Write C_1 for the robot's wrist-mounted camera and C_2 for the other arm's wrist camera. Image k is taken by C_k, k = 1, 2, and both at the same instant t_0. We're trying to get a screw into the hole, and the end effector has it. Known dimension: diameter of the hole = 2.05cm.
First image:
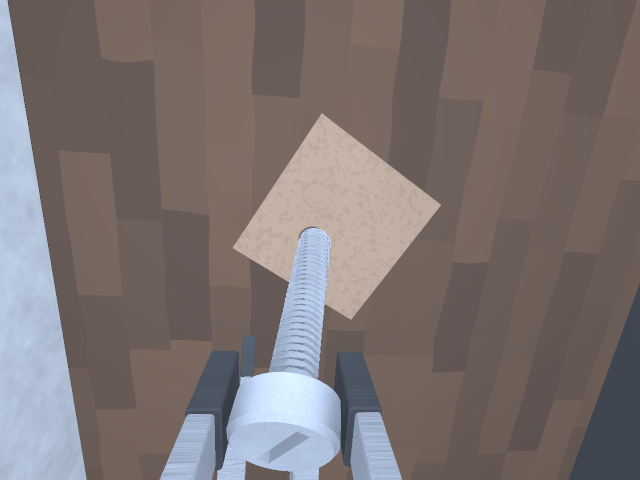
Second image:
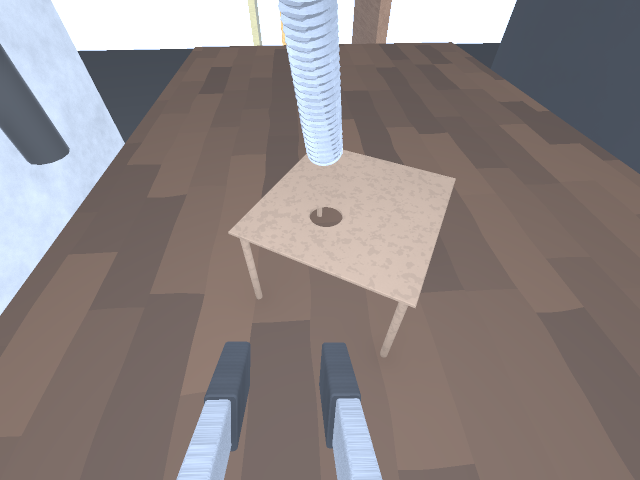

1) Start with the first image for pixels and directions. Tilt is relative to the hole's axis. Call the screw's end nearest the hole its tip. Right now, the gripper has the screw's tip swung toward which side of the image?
Right

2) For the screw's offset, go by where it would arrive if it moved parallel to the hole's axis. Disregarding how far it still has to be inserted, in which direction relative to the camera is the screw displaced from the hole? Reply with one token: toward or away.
toward

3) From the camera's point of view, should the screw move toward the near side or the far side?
Toward the far side.

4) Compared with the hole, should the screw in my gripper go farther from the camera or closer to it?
It should go farther from the camera.

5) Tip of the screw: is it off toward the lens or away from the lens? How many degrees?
Toward the lens, 17°

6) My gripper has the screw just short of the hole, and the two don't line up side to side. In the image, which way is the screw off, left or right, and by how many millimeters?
Right, 2.0 mm
